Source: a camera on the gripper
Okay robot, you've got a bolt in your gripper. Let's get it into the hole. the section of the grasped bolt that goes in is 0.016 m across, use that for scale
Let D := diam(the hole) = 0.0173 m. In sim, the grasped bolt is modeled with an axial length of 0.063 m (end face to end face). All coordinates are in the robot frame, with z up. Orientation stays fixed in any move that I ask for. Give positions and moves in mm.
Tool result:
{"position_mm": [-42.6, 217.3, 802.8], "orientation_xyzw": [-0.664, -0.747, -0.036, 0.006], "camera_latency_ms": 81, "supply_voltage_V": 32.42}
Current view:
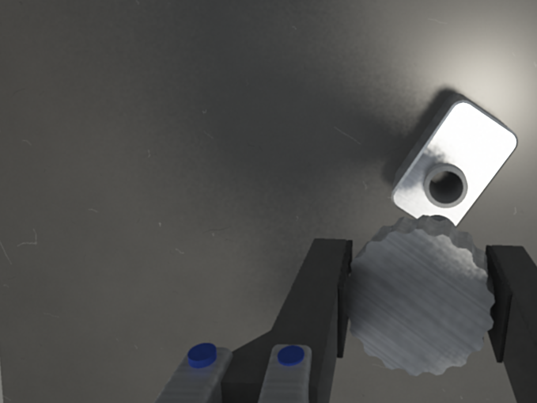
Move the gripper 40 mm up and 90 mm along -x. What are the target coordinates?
[-132.6, 217.3, 842.8]
